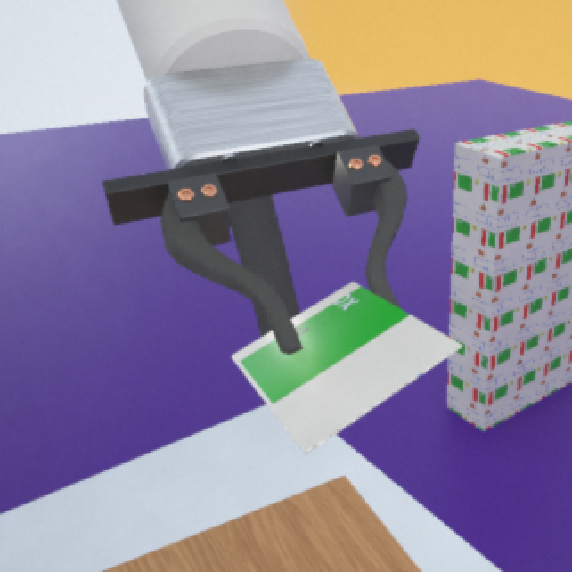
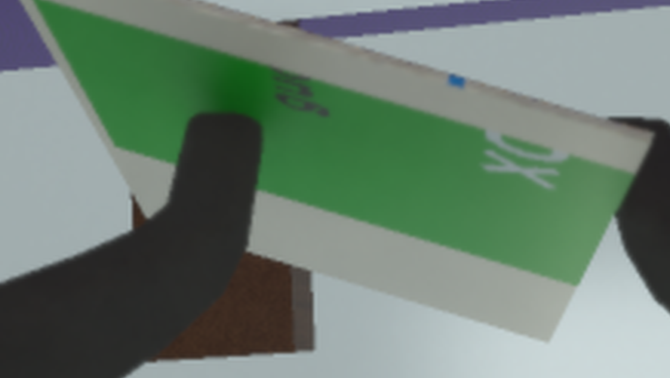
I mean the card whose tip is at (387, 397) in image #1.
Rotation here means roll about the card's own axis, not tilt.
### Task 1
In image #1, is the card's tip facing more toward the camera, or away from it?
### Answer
Toward
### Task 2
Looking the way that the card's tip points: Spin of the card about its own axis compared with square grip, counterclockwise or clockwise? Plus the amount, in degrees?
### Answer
17° clockwise
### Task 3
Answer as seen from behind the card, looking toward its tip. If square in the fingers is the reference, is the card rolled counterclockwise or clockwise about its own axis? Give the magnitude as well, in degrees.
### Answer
17° clockwise
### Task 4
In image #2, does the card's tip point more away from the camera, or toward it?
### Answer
Away
